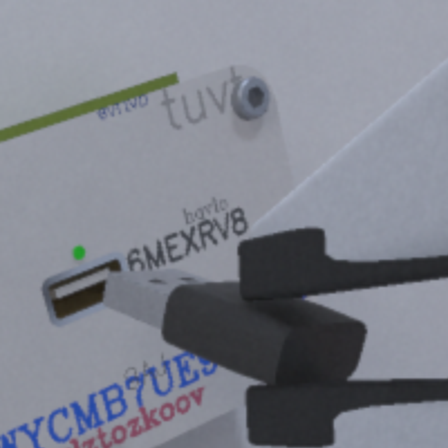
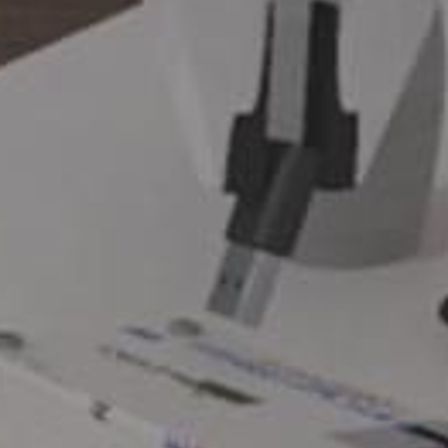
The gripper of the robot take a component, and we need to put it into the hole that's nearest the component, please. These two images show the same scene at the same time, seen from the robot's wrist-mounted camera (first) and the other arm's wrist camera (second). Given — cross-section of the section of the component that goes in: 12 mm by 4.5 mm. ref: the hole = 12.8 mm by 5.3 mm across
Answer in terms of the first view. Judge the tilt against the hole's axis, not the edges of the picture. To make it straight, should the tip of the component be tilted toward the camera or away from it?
The tip should be tilted 5° away from the camera.
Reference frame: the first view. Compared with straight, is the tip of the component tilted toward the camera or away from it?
The tip is tilted 5° toward the camera.
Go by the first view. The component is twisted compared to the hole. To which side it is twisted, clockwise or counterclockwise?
Clockwise
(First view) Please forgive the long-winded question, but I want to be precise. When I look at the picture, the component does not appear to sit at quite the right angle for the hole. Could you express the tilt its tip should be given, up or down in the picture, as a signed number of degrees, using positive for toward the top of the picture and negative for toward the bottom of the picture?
-16°
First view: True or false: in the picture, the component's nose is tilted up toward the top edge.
True
